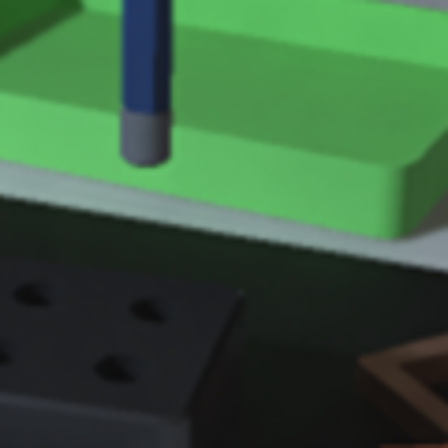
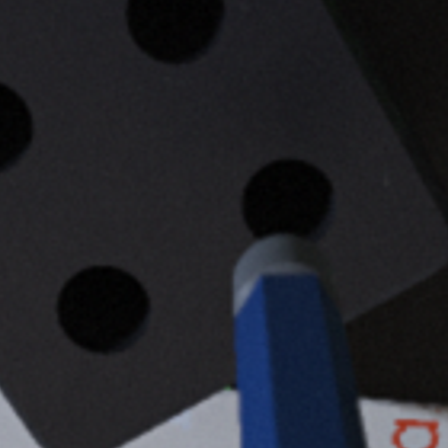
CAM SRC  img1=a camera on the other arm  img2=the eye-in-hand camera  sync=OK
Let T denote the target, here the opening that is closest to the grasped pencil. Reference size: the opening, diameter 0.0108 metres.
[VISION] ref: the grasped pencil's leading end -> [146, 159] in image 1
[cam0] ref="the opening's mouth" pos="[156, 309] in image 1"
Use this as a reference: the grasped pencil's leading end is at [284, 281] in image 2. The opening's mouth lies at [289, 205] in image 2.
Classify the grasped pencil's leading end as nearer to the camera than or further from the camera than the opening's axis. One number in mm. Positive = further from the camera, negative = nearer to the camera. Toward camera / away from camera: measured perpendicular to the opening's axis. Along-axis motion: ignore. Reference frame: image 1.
-0.3
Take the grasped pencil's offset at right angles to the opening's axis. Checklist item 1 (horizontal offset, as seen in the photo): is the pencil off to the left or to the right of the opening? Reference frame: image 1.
Left
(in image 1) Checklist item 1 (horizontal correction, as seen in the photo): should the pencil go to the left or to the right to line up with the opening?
Right
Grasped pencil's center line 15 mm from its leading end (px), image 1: [146, 86]
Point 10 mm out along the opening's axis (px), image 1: [156, 264]
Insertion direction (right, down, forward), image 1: [-0.01, 0.91, 0.42]
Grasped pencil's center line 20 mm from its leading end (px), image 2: [292, 350]
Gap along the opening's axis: 32.4 mm
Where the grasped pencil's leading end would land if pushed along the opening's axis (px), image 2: [273, 193]
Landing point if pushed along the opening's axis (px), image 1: [145, 310]
